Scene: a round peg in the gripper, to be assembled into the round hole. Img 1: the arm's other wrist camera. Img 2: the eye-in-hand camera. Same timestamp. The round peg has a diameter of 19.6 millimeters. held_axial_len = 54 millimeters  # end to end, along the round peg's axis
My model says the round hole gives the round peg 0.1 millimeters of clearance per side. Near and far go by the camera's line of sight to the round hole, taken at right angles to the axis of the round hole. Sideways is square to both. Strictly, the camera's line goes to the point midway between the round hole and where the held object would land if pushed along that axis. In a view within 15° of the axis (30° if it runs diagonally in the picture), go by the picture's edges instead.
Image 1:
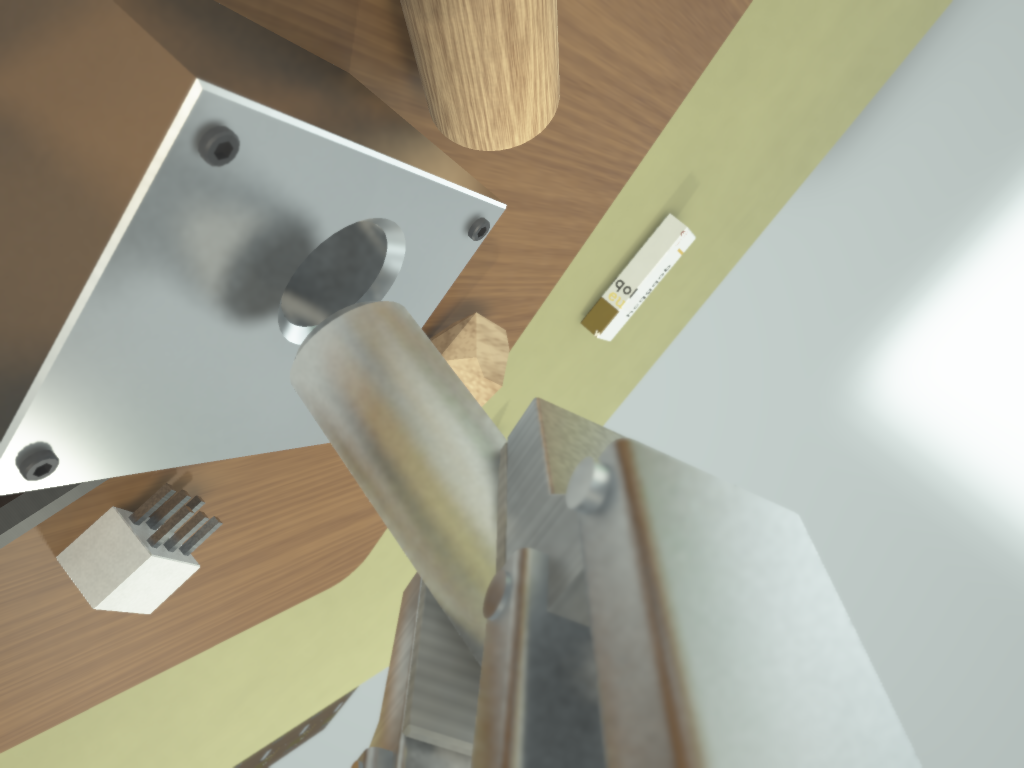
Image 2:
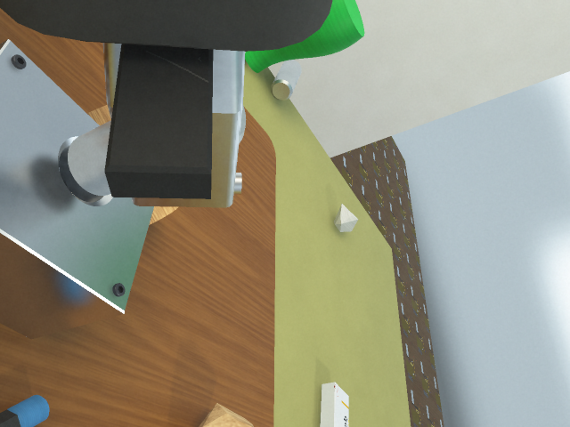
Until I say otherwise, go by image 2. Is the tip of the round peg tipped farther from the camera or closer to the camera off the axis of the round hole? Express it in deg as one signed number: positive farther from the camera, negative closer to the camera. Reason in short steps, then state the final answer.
Tip at (92, 166)
10 mm back along its center line: (113, 157)
If it were straight, that would be at (116, 156)
The difference has a component of 3.1 px closer to the camera
At about 2.15 px/mm, that's 3.1 / 2.15 = 1.4 mm
Its tail end leans asin(1.4 / 10) = 8° that way, so its tip points farther from the camera
=> 8

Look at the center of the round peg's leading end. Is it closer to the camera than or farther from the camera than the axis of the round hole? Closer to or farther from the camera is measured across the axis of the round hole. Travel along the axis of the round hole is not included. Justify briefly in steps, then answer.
Image 2: tip at (92, 166), round hole at (88, 171)
Image 1: tip at (344, 339), round hole at (344, 283)
Let g be the gap along the axis, d the offset away from image 2's camera, and s the offset downward in image 2
s ≈ -0.9 mm
In image 2 it looks 1.6 mm out along the axis: 0.75 g + 0.66 d = 1.6
In image 1 it looks 5.8 mm across the axis (down is positive): -0.99 d + 0.17 s = 5.8
Solving: g = 7.4 mm, d = -6.0 mm
=> closer
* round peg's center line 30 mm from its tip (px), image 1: (462, 503)
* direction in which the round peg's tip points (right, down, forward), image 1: [-0.59, -0.74, 0.33]
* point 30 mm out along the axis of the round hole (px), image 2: (160, 139)
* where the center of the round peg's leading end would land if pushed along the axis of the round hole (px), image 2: (75, 174)
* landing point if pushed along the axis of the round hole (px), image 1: (312, 307)

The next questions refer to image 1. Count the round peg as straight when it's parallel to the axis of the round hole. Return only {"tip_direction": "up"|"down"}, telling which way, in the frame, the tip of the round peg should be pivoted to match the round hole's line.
{"tip_direction": "down"}
